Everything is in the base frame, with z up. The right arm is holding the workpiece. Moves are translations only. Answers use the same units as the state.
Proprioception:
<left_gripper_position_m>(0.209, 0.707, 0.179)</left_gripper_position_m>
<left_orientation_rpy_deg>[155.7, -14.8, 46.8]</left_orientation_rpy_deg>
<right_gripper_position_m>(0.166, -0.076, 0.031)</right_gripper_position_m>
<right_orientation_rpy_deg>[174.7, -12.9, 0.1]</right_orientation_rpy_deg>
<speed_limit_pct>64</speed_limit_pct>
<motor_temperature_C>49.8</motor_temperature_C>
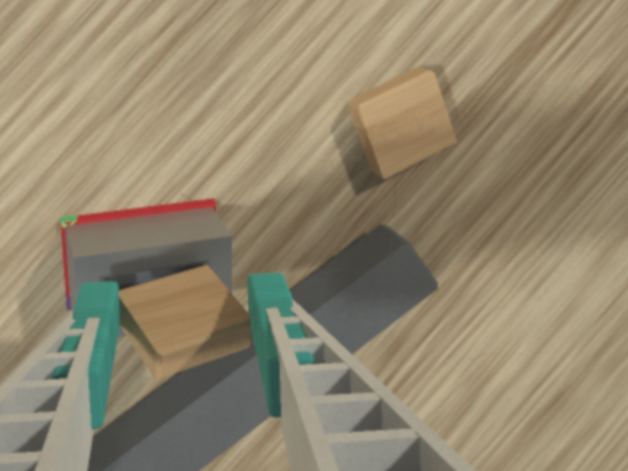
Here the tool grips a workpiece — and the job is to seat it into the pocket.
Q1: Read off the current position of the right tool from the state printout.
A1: (0.166, -0.076, 0.031)
